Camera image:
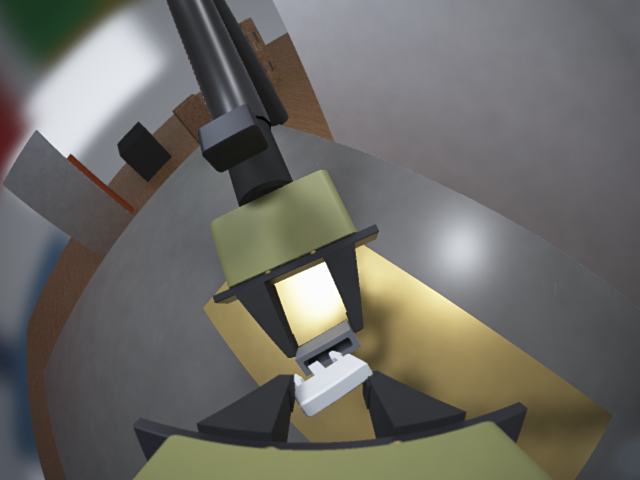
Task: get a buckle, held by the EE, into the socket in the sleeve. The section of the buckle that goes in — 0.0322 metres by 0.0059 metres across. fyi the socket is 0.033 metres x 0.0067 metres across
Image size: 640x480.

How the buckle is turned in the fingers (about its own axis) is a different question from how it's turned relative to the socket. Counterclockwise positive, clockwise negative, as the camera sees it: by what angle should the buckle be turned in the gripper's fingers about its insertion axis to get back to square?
-28.9°

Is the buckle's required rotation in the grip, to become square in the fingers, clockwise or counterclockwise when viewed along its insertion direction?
Clockwise

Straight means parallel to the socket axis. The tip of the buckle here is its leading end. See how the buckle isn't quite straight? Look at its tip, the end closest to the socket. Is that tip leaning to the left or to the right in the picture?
Left

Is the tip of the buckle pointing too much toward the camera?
No

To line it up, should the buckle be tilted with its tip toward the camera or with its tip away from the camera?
Tilt it 9.5° with its tip toward the camera.

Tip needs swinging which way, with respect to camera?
Toward the camera.

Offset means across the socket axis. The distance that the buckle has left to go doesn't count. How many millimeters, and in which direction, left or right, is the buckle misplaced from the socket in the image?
8 mm, left

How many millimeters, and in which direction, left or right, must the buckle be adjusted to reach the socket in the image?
8 mm, right

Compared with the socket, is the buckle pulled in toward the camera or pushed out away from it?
Pushed out

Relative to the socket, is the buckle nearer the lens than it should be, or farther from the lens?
Farther
